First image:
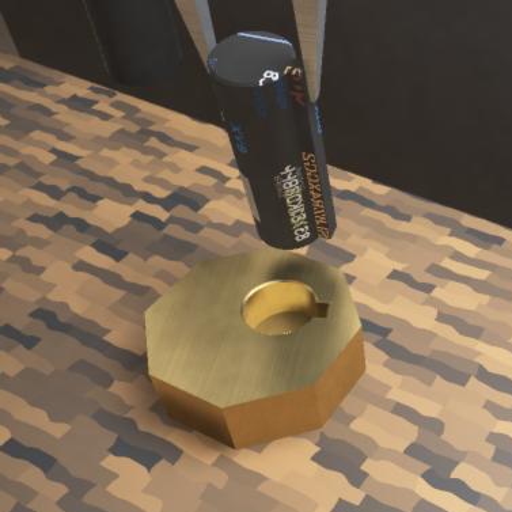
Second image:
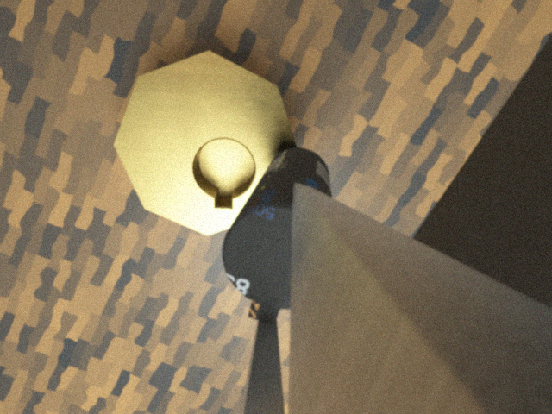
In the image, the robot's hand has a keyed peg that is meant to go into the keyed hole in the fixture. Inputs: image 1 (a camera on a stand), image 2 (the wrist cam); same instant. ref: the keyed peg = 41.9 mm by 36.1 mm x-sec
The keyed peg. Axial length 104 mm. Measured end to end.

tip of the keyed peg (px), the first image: (291, 224)
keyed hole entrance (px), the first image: (279, 306)
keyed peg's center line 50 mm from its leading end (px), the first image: (274, 154)
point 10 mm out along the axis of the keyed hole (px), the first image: (276, 292)
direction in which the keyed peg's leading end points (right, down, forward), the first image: [0.00, 0.55, 0.83]
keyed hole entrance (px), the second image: (224, 169)
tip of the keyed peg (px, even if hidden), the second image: (297, 178)
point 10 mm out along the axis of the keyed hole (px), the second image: (222, 173)
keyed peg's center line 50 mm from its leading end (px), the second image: (291, 205)
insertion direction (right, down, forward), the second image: [-0.05, -0.31, 0.95]
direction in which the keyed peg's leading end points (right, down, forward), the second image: [0.11, -0.31, 0.94]
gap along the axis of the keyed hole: 17.3 mm
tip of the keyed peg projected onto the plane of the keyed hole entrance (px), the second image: (294, 172)
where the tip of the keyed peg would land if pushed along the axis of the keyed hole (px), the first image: (296, 249)

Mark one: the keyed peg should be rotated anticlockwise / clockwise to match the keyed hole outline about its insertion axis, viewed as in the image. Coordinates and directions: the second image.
anticlockwise

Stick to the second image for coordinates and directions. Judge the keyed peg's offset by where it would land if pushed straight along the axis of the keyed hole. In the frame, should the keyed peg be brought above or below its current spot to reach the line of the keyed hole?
Above

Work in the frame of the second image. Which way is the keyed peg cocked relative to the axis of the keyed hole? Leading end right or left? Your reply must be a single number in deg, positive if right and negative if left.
9

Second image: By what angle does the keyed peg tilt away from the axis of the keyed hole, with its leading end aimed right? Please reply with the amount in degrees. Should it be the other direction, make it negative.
9

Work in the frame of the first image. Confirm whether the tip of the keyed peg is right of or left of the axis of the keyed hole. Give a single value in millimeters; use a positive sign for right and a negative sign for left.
14.0

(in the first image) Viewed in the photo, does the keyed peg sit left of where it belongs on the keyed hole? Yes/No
No

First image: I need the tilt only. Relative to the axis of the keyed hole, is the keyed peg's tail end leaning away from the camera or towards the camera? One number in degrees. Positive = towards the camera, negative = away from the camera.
9

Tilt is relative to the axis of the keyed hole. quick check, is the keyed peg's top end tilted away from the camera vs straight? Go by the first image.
no
